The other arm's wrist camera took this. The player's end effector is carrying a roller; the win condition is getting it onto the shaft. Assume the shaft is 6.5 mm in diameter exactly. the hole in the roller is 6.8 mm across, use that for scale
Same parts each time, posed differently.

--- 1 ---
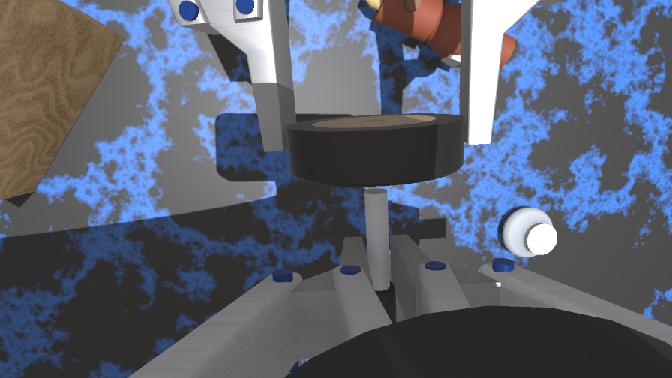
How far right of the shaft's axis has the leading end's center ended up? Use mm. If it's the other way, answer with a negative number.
0
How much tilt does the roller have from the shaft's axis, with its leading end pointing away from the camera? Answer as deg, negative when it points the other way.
0
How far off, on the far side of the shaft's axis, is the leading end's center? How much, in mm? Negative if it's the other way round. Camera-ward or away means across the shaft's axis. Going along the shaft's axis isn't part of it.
0
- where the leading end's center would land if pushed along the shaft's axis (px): (375, 191)
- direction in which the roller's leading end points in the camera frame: [0.06, 0.97, 0.25]

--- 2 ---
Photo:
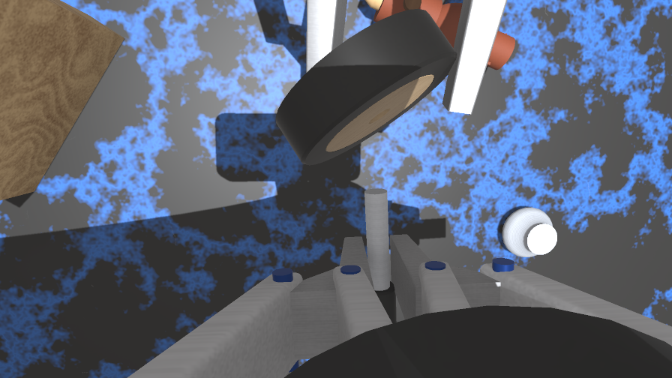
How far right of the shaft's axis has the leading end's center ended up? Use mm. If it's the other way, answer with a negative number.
2
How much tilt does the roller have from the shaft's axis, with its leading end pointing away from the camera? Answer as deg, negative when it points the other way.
-16
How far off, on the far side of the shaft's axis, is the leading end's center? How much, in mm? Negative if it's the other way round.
-4
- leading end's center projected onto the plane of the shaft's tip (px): (382, 195)
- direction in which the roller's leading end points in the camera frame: [0.54, 0.84, -0.08]

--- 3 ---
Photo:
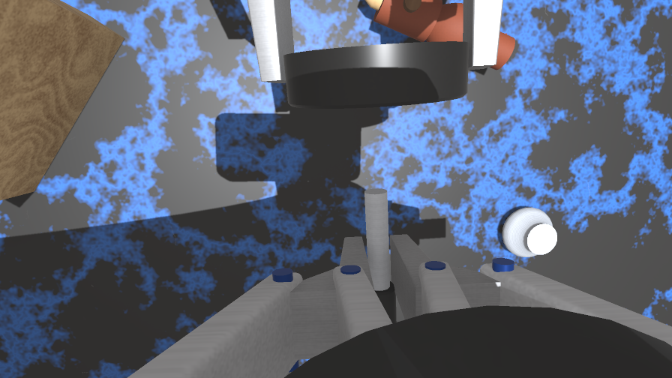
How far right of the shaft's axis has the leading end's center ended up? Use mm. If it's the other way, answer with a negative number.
1
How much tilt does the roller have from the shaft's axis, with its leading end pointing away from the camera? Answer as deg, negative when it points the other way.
2
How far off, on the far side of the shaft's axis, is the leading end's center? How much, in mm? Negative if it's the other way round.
1
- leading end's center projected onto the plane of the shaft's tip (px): (378, 190)
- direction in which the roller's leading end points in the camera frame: [0.06, 0.96, 0.29]
